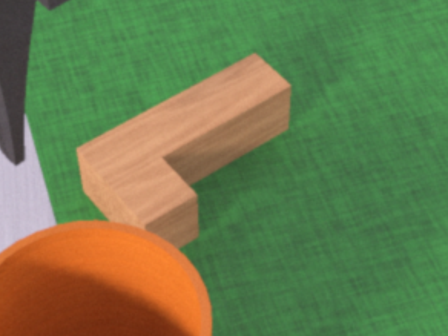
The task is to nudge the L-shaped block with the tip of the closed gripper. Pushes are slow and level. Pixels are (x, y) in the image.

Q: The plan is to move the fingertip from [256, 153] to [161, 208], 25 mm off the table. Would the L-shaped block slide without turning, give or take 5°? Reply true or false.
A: false

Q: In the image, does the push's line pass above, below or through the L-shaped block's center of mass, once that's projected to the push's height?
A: Below it

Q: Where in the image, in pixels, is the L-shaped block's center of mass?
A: [180, 153]

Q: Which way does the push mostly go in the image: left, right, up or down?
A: left
